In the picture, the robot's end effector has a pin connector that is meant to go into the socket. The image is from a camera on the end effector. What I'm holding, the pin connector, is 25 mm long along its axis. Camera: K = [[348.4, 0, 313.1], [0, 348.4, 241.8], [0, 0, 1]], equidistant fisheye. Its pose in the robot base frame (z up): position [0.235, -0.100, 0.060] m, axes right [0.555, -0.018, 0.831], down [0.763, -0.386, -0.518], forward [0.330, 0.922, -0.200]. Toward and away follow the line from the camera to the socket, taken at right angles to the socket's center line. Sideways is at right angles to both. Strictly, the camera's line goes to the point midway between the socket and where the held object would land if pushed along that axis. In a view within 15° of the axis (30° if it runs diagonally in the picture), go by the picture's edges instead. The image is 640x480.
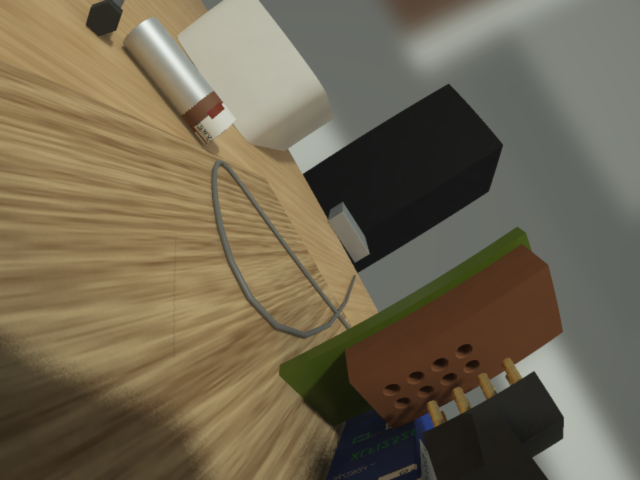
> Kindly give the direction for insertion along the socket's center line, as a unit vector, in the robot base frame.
[0.00, 1.00, 0.00]

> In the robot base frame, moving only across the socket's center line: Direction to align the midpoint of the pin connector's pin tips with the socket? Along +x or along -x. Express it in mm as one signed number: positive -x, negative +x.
+4.4

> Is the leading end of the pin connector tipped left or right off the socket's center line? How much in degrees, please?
Left, 0.6 degrees

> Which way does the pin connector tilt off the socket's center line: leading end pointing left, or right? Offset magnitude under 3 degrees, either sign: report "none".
none

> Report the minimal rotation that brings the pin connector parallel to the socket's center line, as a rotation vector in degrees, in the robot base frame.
[0, 0, -7]

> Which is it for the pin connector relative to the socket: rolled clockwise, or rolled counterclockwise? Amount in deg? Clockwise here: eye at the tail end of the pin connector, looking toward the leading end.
0.0 degrees

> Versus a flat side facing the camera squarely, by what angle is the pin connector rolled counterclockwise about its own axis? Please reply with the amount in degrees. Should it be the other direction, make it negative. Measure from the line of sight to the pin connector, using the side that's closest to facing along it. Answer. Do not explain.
+0.9

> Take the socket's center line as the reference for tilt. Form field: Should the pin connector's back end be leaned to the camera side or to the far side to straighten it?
The back end should be leaned 7.4° to the camera side.

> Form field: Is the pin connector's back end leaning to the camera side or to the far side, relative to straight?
The back end leans 7.4° to the far side.

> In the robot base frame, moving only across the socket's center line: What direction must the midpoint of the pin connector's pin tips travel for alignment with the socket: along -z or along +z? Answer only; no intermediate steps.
-z
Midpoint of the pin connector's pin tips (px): (472, 389)
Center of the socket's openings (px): (432, 378)
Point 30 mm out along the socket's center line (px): (464, 461)
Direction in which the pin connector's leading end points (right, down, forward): [-0.09, -0.48, 0.87]
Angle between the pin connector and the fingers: 9.2 degrees
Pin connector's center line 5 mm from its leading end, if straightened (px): (478, 401)
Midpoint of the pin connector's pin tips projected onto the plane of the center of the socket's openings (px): (463, 372)
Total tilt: 7.4 degrees
